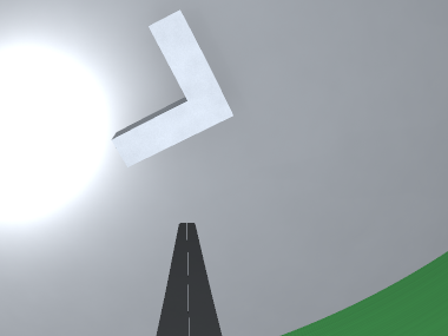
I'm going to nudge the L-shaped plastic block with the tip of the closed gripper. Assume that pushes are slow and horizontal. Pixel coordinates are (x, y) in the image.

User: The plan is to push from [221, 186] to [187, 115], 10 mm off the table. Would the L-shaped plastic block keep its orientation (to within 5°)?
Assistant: Yes
